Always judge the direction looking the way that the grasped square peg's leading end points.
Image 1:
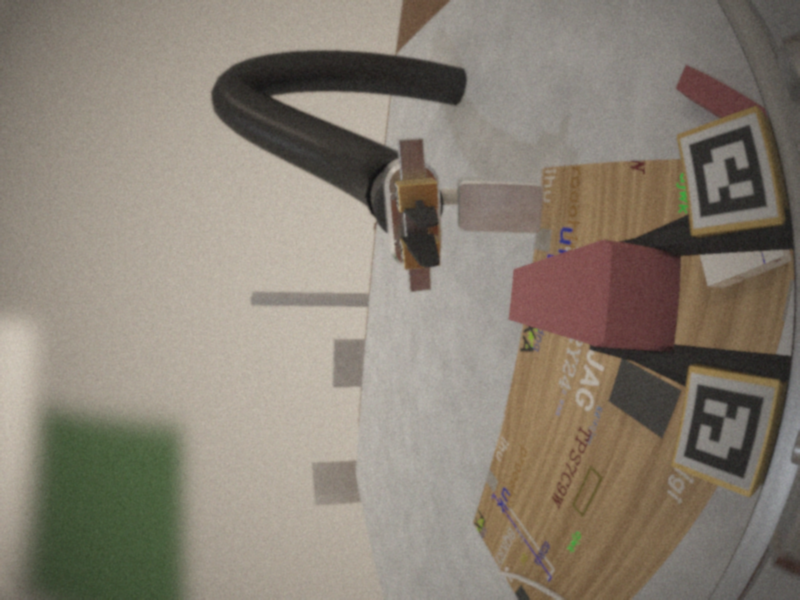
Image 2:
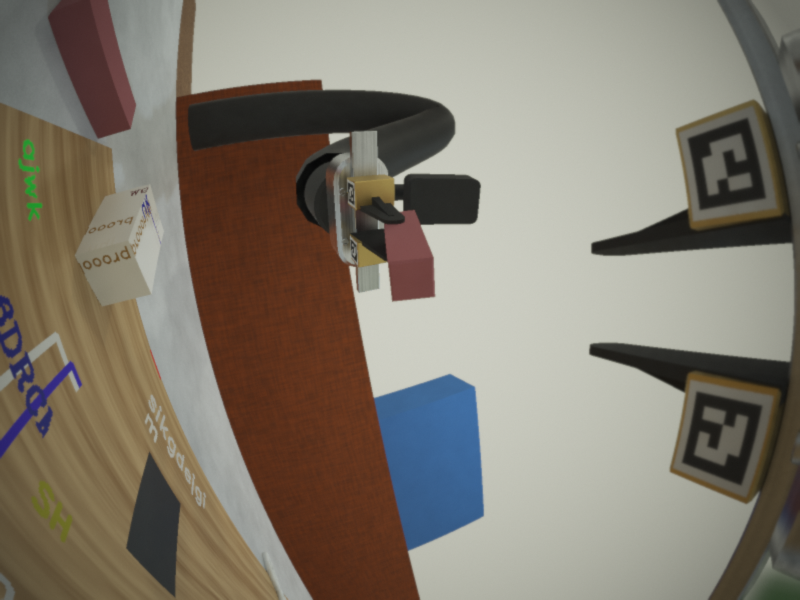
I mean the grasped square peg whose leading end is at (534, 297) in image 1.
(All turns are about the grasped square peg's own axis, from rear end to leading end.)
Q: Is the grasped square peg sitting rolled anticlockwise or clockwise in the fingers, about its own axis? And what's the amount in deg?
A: 5 degrees clockwise
